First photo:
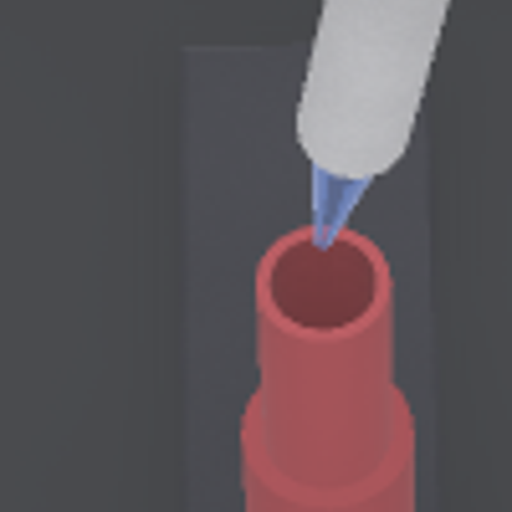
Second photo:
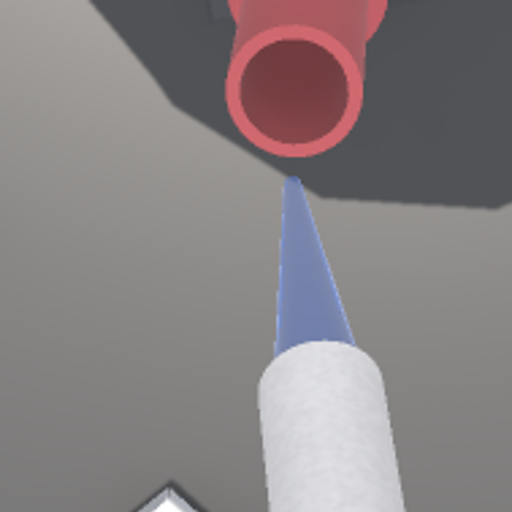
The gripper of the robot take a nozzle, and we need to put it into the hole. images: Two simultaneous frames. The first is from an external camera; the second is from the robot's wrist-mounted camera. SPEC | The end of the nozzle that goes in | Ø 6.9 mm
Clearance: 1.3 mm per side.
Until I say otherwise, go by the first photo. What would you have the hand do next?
Tilt the nozzle's back end 6° left and 10° away from the camera, pivoting on its leading end. Shift the nozzle 3.1 mm away from the camera. Then guide it straight in.
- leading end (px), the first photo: (322, 241)
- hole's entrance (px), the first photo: (323, 283)
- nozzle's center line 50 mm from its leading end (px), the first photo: (381, 20)
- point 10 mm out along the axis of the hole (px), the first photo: (321, 225)
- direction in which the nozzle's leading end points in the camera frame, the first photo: [-0.16, 0.35, 0.92]
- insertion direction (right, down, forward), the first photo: [-0.05, 0.52, 0.86]
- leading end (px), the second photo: (292, 183)
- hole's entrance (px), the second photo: (294, 92)
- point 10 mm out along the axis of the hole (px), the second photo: (288, 137)
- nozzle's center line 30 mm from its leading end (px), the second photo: (323, 412)
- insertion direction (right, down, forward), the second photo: [0.05, -0.59, 0.81]
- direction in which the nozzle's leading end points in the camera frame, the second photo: [-0.08, -0.71, 0.70]
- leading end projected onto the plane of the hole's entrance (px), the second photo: (299, 125)
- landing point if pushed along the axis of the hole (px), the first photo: (324, 312)

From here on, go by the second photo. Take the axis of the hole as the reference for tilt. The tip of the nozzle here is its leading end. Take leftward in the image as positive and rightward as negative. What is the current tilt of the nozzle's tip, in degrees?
8°

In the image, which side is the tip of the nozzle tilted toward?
Left
